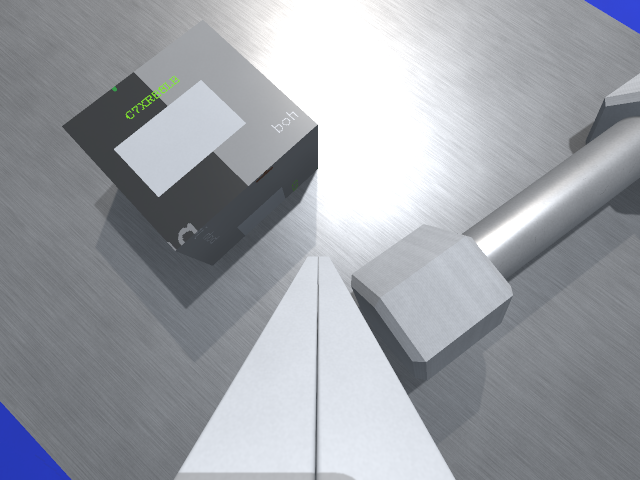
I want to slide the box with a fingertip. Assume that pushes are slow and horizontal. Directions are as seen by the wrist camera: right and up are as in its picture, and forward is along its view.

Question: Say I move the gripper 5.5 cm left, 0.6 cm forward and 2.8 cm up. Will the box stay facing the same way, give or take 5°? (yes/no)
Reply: no

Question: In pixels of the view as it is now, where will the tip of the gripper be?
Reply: (184, 198)

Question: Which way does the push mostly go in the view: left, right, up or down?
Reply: left

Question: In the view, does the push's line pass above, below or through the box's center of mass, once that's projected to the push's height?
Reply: Below it

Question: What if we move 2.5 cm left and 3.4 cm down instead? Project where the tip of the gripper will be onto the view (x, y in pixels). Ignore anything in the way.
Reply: (253, 356)

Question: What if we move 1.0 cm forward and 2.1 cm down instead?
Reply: (318, 316)

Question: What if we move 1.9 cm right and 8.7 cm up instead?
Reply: (366, 47)

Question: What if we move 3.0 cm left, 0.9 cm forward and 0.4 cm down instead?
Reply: (245, 276)
